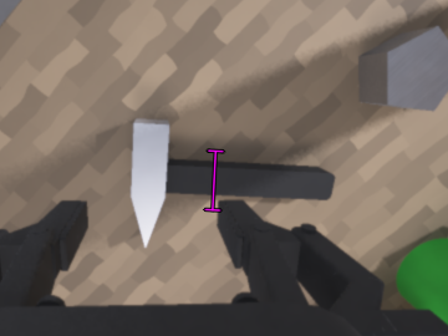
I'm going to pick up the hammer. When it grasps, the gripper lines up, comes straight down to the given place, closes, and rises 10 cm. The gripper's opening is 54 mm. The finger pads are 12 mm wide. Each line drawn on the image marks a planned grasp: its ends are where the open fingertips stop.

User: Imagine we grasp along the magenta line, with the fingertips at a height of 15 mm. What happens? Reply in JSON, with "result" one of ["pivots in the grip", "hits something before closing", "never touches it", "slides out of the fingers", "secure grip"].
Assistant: {"result": "pivots in the grip"}
